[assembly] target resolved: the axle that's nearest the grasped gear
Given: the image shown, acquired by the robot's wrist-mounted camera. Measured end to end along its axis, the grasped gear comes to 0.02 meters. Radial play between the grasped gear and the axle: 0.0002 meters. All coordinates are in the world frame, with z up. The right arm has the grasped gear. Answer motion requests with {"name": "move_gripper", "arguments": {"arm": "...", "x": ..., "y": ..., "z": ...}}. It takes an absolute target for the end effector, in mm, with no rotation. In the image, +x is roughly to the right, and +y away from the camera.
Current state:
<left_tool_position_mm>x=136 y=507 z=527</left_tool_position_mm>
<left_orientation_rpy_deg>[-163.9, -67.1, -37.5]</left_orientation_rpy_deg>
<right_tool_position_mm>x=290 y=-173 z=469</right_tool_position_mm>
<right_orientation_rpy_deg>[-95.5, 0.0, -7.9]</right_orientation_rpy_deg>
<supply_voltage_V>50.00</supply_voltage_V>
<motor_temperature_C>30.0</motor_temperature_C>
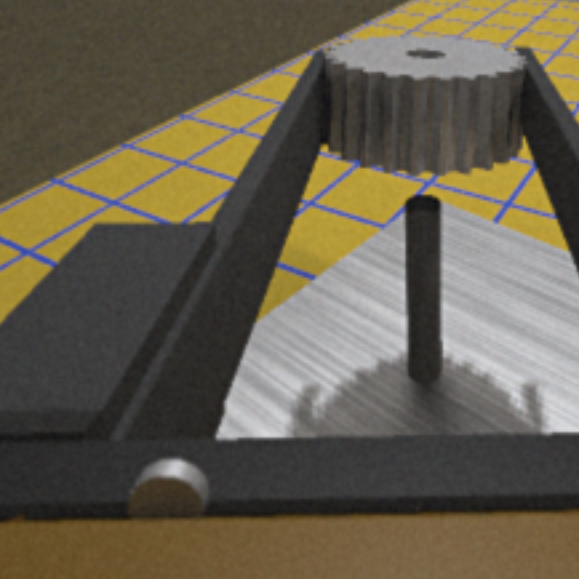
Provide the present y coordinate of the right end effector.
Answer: -173
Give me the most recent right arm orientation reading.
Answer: [-95.5, 0.0, -7.9]
